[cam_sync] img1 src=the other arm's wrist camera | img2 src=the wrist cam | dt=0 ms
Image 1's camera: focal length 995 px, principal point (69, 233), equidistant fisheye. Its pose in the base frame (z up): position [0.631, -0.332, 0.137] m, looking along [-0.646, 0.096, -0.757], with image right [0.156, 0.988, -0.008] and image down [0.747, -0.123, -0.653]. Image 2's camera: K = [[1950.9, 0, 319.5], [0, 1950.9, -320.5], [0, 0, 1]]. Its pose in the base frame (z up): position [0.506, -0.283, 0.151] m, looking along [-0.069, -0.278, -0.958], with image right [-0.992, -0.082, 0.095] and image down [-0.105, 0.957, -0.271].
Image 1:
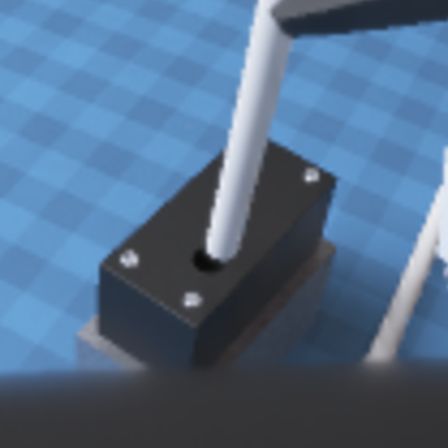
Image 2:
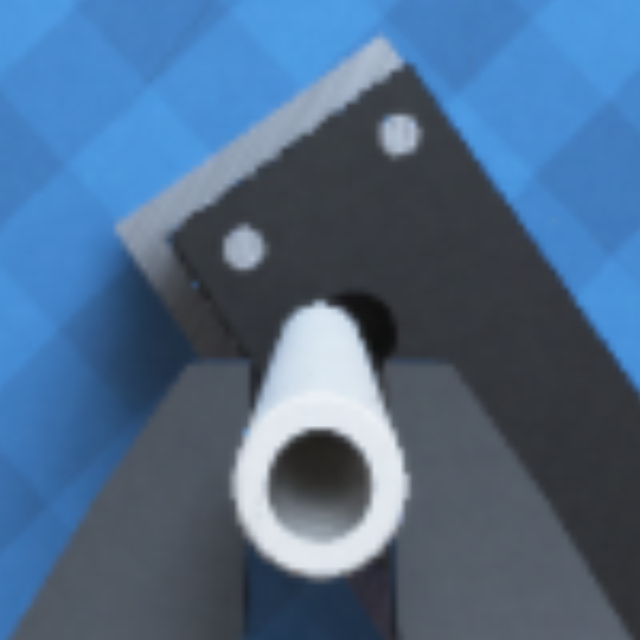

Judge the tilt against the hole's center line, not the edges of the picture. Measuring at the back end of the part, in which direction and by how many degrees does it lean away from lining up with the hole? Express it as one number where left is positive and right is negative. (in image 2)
+5°
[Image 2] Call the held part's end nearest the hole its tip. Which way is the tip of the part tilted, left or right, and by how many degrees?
Right, 5 degrees
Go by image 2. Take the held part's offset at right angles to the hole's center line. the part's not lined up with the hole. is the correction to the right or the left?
to the right
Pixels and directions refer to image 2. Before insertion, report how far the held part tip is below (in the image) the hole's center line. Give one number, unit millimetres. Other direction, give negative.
0.7
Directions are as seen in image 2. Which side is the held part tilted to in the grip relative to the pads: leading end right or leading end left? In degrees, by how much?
0°
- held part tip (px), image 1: (222, 246)
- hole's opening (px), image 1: (209, 260)
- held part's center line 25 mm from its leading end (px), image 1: (238, 181)
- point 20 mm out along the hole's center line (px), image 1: (217, 206)
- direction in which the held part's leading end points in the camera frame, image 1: [-0.02, 0.58, 0.81]
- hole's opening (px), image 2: (354, 334)
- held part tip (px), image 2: (319, 347)
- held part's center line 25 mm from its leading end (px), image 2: (319, 366)
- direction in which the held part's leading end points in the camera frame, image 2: [0.00, 0.27, 0.96]
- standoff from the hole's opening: 10.4 mm
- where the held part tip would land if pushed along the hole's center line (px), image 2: (310, 341)
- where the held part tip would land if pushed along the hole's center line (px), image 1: (217, 273)
